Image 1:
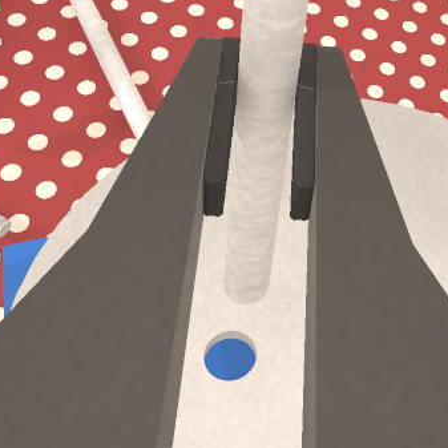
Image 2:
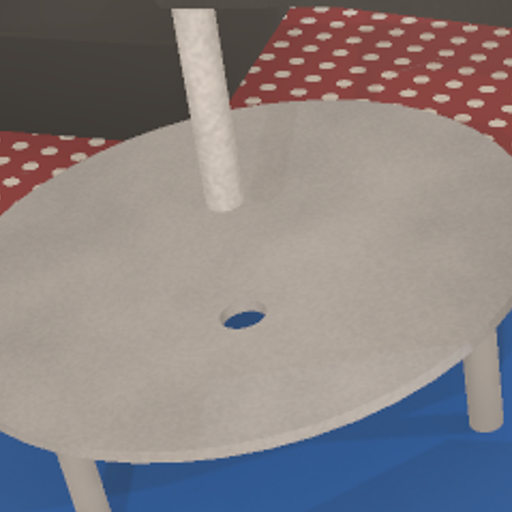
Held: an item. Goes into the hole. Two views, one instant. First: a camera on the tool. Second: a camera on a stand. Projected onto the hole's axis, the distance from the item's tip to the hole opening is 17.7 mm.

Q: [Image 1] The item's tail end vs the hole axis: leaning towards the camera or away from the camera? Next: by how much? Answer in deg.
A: Towards, 2°

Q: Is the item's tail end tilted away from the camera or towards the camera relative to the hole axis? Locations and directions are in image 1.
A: Towards

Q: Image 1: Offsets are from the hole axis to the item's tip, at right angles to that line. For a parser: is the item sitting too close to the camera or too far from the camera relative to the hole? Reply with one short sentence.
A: It is too close to the camera.

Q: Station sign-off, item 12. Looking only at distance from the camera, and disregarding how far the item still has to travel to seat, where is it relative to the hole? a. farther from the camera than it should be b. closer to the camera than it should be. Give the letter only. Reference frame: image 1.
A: b

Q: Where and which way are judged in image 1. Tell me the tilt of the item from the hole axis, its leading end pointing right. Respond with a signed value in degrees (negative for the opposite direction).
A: -1

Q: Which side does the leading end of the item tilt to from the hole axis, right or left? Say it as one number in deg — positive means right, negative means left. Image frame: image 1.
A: -1

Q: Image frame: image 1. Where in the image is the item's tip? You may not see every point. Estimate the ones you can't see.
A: [246, 283]

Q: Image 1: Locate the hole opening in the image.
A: [230, 355]

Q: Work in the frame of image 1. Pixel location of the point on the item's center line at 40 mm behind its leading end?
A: [273, 28]

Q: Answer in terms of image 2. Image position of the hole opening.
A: [242, 314]

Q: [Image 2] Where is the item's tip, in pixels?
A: [225, 201]

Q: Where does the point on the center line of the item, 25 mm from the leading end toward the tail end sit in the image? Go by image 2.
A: [196, 26]

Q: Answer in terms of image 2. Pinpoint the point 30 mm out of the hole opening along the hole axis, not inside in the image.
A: [202, 127]

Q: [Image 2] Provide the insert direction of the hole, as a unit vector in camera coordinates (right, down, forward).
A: [0.27, 0.72, 0.65]

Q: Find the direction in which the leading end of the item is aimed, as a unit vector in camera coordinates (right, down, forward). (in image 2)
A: [0.23, 0.73, 0.64]

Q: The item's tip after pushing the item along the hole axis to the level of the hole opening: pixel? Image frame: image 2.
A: [247, 307]

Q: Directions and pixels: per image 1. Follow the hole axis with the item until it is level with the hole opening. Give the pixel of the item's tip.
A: [241, 360]

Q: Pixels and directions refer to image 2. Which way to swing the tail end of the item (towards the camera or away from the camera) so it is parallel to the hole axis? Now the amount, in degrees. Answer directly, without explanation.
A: Towards, 1°

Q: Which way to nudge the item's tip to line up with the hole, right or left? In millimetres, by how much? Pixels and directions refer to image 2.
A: Left, 0.9 mm

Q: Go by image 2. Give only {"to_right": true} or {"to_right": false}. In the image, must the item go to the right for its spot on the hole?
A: {"to_right": false}
